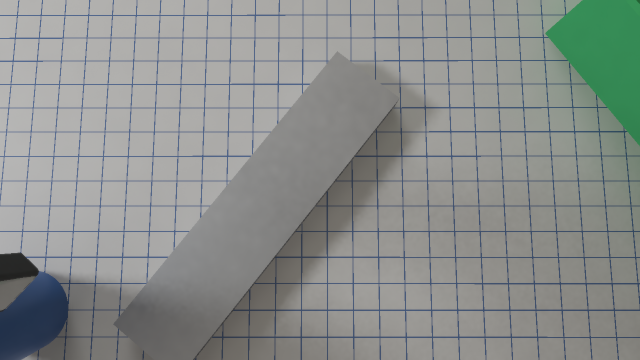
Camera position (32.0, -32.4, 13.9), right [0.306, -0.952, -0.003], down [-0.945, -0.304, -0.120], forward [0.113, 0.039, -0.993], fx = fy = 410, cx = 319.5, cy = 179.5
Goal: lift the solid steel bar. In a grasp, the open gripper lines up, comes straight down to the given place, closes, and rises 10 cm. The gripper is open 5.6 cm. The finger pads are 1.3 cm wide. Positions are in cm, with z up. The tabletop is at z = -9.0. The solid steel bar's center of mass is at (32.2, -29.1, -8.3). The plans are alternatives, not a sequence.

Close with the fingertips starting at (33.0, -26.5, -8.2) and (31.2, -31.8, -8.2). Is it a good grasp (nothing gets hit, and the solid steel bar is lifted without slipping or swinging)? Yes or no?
Yes

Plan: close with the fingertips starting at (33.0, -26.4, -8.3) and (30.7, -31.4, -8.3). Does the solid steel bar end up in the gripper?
Yes

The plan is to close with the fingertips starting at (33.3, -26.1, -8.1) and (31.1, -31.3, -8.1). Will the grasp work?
Yes.

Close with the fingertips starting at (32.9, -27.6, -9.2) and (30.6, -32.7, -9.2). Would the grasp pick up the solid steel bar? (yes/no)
no

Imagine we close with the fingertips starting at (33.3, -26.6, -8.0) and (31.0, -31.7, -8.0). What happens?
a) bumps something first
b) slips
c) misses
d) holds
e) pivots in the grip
d

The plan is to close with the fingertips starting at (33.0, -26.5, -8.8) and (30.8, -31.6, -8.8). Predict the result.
It's held firmly, and lifts cleanly.

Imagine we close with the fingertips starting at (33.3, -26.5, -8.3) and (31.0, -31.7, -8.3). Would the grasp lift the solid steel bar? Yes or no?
Yes
